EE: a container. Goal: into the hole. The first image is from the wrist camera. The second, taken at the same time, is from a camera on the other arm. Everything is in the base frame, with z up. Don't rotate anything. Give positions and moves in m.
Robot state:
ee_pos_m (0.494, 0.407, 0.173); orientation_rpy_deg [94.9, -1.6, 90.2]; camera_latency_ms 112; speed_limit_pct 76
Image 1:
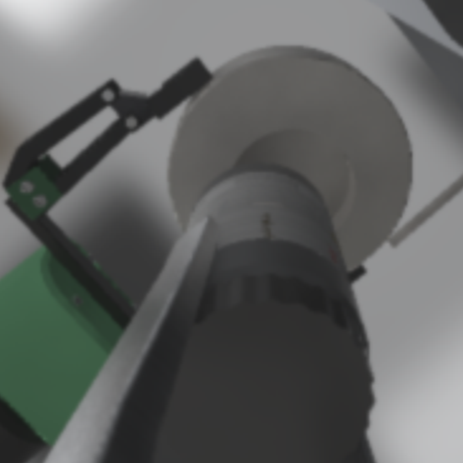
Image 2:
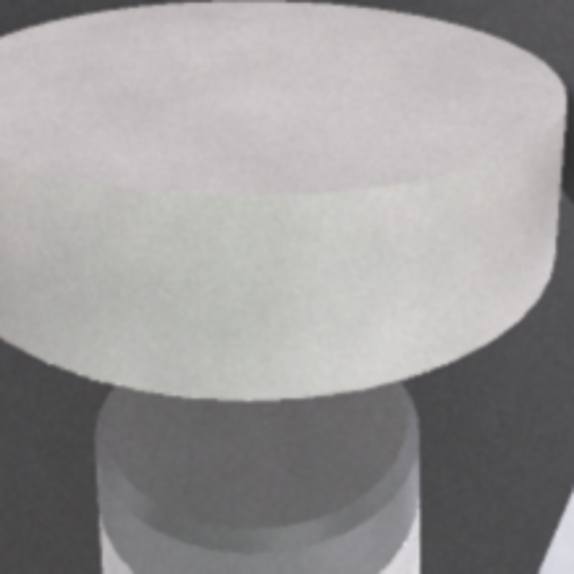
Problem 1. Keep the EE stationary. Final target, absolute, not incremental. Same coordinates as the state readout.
(0.494, 0.407, 0.173)
